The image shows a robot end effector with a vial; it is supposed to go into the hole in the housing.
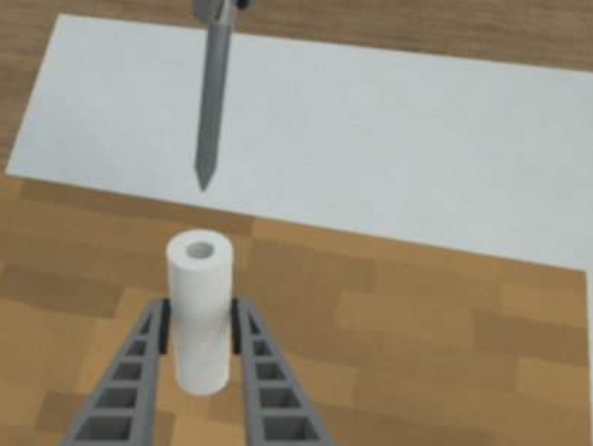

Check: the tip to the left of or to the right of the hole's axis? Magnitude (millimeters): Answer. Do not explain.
Right, 1.5 mm
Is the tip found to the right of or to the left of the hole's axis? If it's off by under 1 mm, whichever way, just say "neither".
Right
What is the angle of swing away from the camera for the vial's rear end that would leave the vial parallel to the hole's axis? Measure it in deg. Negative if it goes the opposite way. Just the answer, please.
-18
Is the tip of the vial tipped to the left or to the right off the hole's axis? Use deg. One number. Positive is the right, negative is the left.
-7
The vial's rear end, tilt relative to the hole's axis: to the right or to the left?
Right
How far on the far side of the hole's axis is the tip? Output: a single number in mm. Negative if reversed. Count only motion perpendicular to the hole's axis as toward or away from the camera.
+31.6
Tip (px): (203, 191)
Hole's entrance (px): (199, 249)
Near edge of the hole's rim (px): (199, 258)
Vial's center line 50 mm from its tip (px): (219, 32)
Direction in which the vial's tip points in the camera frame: [-0.11, 0.90, 0.43]
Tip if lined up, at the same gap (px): (199, 246)
